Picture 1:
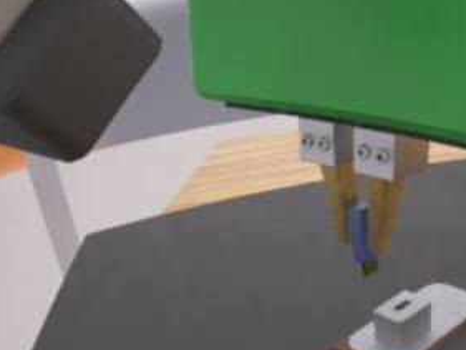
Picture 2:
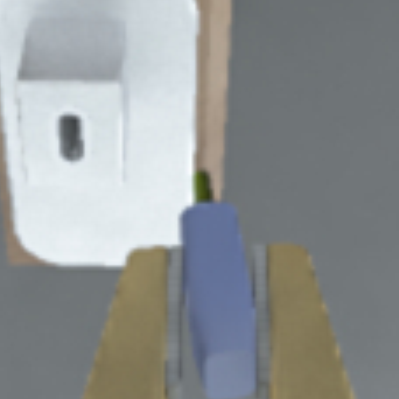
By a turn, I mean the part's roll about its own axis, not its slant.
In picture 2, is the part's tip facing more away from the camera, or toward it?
away
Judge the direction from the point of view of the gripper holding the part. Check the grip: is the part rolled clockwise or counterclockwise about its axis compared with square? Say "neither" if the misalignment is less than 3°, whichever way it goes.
neither
